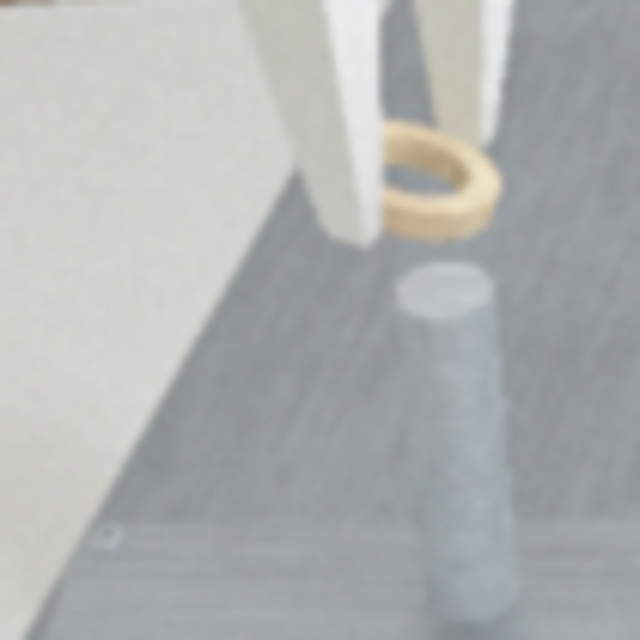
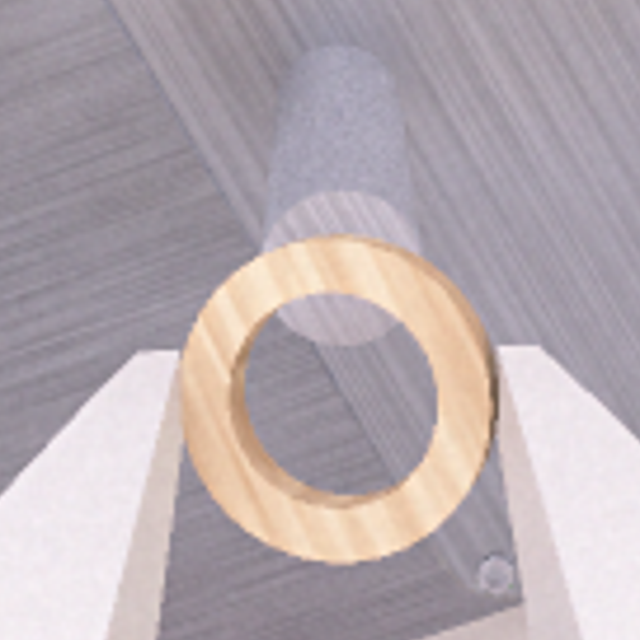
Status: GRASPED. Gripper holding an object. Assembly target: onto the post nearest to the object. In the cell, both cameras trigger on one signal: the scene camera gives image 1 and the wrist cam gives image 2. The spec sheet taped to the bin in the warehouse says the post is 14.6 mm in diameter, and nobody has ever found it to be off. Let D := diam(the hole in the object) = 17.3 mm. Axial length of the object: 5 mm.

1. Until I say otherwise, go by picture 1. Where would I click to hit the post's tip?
(443, 289)
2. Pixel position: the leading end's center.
(406, 194)
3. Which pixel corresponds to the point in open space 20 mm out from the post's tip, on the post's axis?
(433, 179)
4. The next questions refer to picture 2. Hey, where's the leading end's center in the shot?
(345, 389)
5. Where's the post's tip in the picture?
(341, 268)
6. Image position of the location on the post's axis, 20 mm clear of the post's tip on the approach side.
(343, 349)
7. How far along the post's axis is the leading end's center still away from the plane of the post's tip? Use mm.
15.8 mm
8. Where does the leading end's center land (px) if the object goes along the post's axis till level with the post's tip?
(343, 322)
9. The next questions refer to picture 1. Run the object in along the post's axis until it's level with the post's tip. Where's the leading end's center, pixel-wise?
(415, 280)
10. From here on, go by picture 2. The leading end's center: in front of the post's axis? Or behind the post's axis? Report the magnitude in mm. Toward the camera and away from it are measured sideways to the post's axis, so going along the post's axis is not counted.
5.1 mm behind
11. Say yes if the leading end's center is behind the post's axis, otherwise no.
yes
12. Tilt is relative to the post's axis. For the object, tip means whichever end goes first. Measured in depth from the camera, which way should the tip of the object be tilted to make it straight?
Toward the camera
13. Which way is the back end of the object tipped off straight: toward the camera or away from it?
The back end is tipped toward the camera.
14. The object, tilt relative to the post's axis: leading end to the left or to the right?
right
